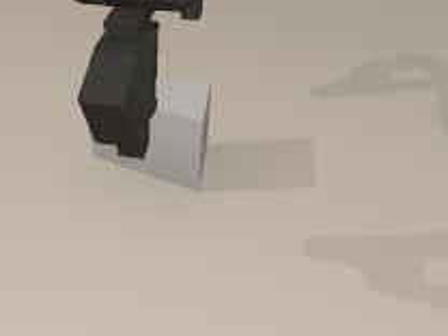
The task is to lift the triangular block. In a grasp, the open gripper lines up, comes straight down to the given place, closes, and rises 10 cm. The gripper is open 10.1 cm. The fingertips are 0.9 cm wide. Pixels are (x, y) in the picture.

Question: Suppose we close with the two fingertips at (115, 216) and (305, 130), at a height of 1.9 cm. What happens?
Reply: The fingers miss it, and close on air.
